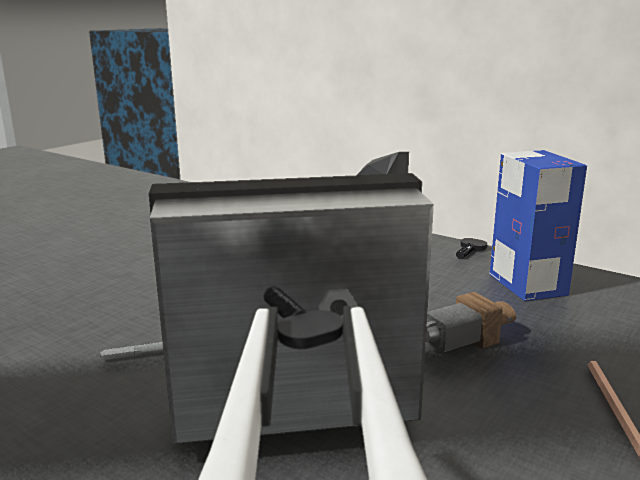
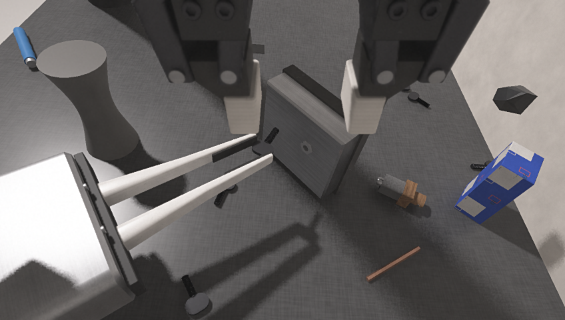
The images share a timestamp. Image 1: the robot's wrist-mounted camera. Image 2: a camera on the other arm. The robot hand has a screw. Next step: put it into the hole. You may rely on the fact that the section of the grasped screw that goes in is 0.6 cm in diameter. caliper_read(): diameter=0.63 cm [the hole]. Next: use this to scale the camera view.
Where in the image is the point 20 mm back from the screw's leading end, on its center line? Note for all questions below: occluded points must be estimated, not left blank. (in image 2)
(265, 145)

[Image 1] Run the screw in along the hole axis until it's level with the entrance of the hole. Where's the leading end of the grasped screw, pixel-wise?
(268, 274)

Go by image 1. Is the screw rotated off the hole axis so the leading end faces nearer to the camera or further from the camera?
nearer

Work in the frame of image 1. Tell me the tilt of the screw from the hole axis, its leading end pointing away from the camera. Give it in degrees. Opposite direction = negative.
-6.4

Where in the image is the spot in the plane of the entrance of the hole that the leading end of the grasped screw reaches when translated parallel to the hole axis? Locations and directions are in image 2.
(289, 122)

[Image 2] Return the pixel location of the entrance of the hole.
(305, 148)

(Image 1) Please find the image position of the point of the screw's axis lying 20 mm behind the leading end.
(302, 322)

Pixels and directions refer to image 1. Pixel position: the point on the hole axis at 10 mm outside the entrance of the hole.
(344, 321)

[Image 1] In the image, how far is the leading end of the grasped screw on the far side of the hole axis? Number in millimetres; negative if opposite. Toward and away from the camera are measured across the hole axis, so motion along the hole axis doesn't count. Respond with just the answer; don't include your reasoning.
-19.3

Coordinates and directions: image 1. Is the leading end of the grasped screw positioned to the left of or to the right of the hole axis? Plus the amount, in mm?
19.3 mm left

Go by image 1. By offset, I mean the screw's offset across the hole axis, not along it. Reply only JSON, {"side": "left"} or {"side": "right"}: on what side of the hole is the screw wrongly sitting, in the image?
{"side": "left"}

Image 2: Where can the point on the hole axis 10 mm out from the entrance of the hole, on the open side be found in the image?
(297, 153)

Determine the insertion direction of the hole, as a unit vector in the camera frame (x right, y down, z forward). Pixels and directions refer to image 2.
[0.73, -0.49, 0.48]

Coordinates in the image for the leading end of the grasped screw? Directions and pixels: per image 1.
(271, 294)

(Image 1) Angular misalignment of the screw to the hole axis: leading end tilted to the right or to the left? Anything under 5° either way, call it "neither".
left

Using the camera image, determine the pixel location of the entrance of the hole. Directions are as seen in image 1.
(338, 307)

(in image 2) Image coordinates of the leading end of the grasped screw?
(276, 129)
